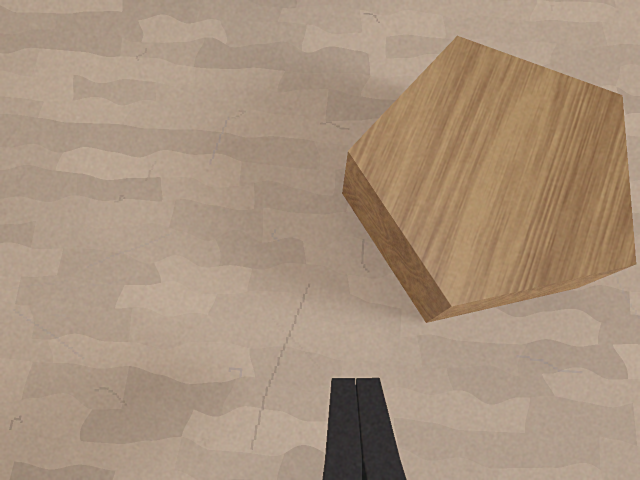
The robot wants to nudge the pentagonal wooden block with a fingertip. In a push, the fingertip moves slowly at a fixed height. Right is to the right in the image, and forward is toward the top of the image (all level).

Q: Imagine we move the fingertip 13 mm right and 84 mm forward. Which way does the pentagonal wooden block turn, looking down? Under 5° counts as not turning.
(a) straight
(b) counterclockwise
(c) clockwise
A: c

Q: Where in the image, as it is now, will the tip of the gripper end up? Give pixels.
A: [392, 100]

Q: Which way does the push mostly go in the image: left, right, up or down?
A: up
